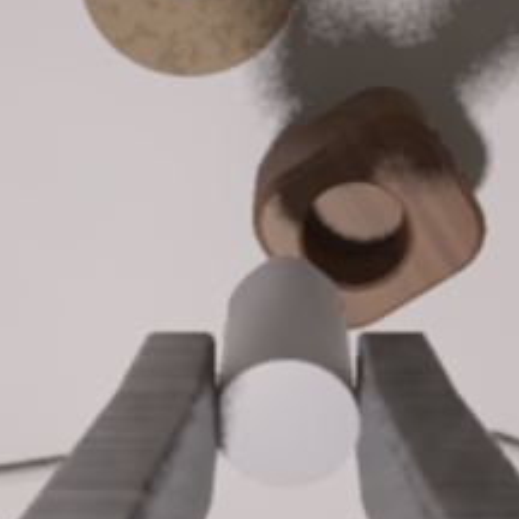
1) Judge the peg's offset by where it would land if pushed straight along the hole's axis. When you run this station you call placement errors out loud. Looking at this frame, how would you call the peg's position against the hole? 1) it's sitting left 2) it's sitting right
1
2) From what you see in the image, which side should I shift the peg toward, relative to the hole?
The right
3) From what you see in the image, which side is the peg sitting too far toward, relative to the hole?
The left
